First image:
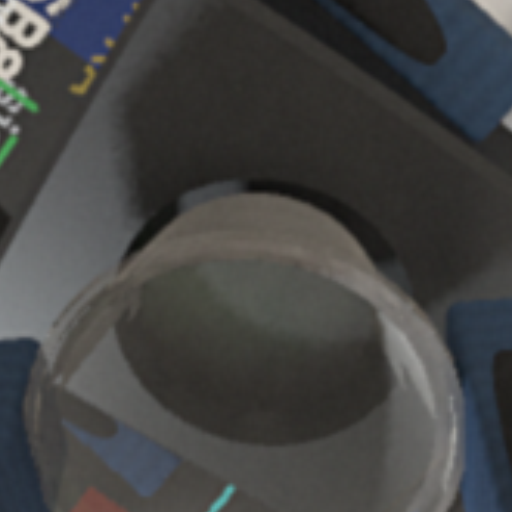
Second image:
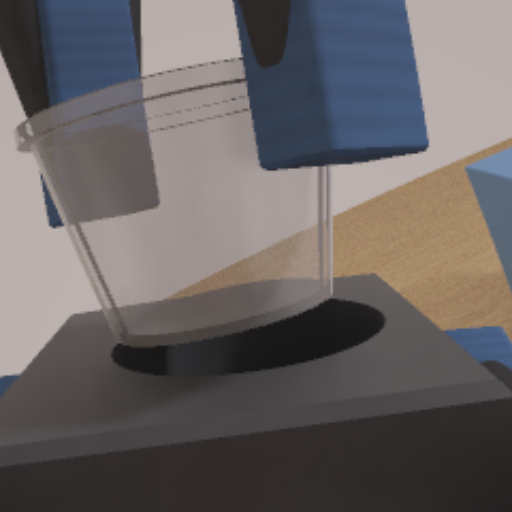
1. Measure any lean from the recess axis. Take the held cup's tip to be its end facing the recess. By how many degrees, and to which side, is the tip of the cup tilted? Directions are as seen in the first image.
4° to the left
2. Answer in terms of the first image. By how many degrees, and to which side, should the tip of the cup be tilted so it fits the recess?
4° to the right
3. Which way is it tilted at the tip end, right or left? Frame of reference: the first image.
left
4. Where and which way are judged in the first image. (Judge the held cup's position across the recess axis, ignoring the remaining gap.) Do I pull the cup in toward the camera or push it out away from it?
Push it out away from the camera, 3.1 mm.
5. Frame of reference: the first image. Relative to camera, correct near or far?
Far
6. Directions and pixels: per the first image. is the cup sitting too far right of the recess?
no
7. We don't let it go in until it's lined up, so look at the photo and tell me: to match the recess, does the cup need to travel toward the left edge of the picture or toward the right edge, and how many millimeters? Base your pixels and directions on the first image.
Toward the right edge, 0.9 mm
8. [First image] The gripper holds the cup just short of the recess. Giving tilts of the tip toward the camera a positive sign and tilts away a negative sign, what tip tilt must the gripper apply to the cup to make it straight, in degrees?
+4°
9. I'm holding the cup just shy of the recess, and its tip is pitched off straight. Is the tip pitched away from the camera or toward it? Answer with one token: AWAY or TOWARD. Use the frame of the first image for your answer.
AWAY
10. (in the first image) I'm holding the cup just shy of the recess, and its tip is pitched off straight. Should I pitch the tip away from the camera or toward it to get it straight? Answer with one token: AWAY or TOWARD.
TOWARD
